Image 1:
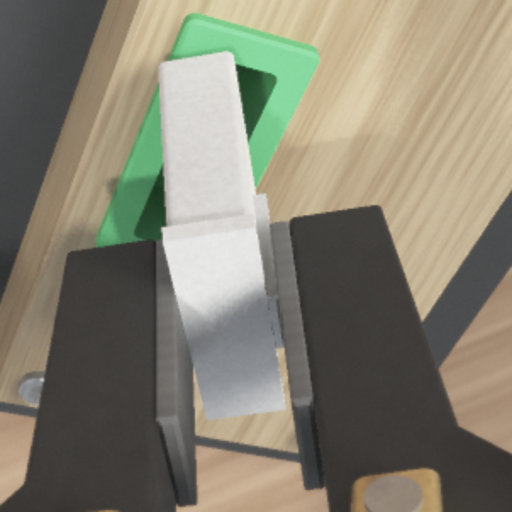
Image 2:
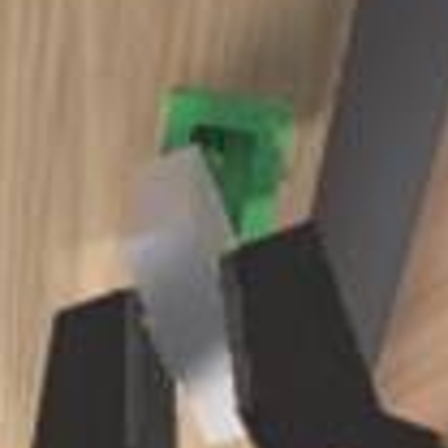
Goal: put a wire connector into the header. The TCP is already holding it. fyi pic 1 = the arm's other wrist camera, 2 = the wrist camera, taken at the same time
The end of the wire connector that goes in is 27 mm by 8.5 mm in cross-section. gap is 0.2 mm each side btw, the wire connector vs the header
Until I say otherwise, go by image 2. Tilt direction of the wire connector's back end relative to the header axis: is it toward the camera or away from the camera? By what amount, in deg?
toward, 4°
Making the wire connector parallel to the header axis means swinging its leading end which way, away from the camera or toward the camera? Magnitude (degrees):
toward, 4°
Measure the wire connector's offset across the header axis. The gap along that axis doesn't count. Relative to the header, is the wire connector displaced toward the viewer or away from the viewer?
Away from the viewer
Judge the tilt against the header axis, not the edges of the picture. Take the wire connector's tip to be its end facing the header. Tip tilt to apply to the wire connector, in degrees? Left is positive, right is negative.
-2°
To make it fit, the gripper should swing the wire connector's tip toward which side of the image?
Right
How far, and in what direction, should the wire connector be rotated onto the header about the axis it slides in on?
30 degrees clockwise
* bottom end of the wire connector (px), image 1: (212, 148)
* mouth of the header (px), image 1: (202, 160)
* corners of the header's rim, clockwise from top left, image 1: (208, 56), (280, 75), (196, 250), (131, 236)
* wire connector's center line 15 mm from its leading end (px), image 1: (220, 236)
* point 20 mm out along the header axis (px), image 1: (220, 271)
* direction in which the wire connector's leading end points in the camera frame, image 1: [-0.05, -0.78, 0.63]
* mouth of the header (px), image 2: (209, 222)
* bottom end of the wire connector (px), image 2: (205, 242)
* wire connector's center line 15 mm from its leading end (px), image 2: (202, 286)
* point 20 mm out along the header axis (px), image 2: (201, 291)
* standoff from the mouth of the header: 1.0 mm
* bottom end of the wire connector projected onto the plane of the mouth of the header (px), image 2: (205, 238)
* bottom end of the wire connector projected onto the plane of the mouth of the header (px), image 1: (211, 143)
